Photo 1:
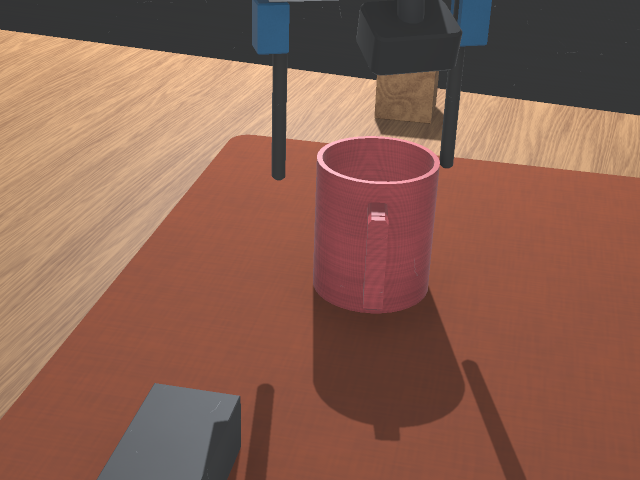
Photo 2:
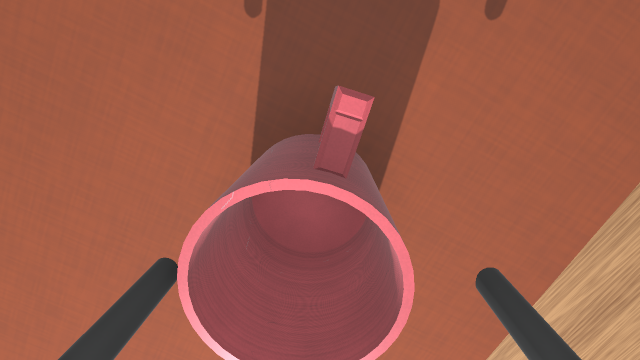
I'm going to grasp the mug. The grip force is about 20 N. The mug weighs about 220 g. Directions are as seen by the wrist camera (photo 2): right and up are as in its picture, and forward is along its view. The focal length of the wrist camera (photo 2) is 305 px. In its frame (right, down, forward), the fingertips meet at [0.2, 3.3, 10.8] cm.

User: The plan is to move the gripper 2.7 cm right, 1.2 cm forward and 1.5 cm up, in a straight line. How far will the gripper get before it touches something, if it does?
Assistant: About 0.3 cm
